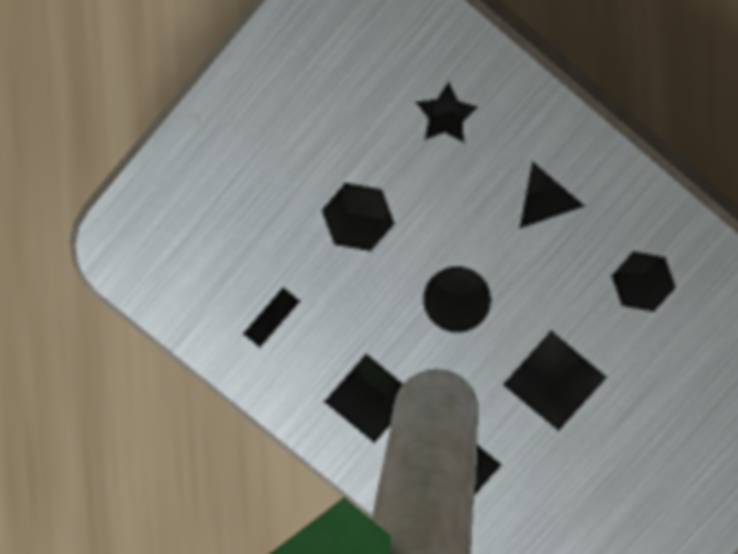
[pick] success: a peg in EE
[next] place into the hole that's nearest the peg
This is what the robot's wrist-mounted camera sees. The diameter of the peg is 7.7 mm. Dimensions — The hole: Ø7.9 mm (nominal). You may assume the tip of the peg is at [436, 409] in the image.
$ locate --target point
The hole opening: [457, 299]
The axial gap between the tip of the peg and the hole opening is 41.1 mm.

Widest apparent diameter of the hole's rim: 69 px
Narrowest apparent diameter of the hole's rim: 67 px
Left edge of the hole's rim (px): [422, 299]
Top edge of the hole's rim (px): [457, 266]
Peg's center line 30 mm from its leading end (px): [419, 541]
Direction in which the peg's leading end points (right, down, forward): [0.00, -0.16, 0.99]
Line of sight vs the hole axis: 15°
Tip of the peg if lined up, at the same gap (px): [443, 414]
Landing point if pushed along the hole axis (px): [452, 295]
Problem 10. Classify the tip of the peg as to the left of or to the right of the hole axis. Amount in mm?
Left, 1 mm
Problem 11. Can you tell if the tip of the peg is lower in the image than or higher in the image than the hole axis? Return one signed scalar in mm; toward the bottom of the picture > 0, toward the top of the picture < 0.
0
